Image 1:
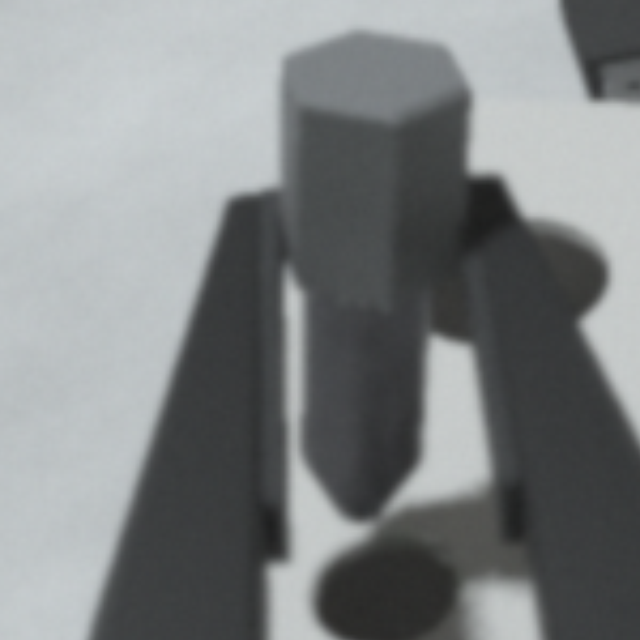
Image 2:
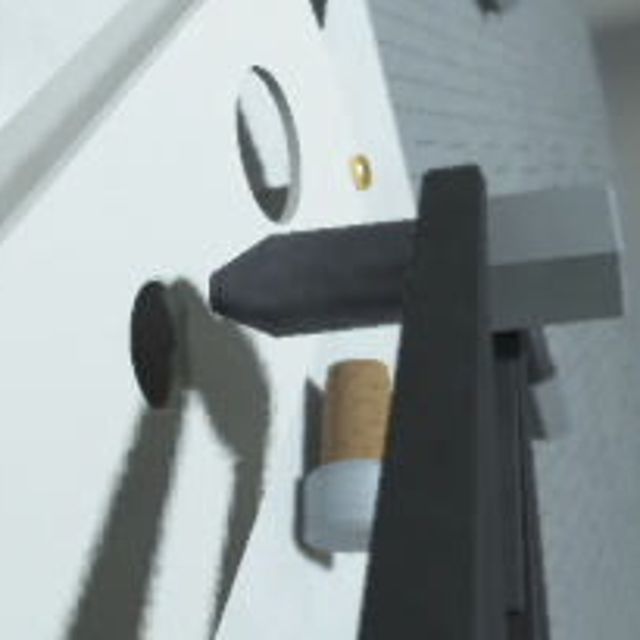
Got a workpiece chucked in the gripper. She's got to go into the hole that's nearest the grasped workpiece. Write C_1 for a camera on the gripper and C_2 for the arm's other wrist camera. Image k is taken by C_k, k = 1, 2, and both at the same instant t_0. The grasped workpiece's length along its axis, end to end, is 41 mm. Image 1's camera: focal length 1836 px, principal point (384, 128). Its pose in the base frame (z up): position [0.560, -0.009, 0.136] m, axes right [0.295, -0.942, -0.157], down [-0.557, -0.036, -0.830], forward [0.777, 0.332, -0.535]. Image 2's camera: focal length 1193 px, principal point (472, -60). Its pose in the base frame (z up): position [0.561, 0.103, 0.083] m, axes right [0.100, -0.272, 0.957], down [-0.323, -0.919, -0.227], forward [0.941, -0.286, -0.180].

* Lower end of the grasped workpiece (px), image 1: (359, 508)
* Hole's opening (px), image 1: (384, 587)
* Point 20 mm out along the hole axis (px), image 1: (344, 407)
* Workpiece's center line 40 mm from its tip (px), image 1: (375, 83)
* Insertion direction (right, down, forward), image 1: [0.16, 0.83, 0.54]
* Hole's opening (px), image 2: (163, 343)
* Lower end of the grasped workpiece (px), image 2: (213, 292)
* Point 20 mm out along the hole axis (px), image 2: (351, 309)
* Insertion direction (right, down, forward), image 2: [-0.96, 0.23, 0.18]
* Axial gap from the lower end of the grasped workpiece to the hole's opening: 5 mm
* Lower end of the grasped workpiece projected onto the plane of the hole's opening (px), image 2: (167, 301)
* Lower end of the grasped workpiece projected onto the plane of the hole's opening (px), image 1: (369, 552)
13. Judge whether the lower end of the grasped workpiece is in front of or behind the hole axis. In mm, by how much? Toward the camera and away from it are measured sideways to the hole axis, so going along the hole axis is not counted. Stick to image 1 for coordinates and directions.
Behind, 4 mm
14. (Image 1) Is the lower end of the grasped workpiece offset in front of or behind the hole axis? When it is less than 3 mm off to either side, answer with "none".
Behind
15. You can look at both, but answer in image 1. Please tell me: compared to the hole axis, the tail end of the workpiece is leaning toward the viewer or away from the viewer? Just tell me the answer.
Away
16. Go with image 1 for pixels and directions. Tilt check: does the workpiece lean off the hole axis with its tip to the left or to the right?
Left
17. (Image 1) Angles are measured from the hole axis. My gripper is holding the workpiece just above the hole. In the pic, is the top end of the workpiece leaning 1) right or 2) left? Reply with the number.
1
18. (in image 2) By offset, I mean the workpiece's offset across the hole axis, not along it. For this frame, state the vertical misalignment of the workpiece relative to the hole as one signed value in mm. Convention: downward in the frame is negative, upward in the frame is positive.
+4 mm
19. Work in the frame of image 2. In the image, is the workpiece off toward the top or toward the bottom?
Top
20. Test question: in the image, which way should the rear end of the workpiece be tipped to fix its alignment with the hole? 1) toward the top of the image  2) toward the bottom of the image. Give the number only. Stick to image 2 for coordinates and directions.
1
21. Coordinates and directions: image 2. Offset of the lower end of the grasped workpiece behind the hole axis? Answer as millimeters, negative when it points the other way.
2
